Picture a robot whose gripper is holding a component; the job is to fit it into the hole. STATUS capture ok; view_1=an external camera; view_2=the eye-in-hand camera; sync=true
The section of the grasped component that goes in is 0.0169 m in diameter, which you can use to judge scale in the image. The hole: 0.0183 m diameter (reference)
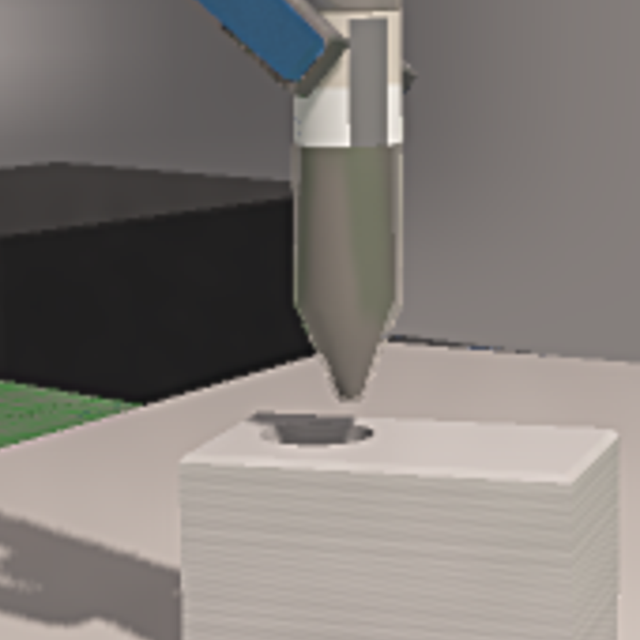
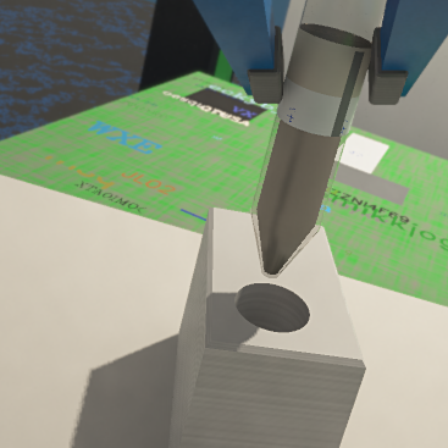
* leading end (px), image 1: x=349, y=398
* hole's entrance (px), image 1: x=316, y=433
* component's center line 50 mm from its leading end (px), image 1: x=346, y=77
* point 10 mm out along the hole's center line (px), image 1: x=315, y=370
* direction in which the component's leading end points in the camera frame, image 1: [0.02, 0.99, 0.16]
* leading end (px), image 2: x=270, y=273
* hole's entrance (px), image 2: x=272, y=306
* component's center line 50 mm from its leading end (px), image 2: x=324, y=79
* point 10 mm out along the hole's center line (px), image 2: x=283, y=270
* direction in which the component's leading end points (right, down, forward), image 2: [-0.25, 0.93, 0.27]
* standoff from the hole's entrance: 5.5 mm
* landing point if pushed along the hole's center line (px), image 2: x=264, y=292
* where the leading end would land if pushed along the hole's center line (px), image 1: x=350, y=433
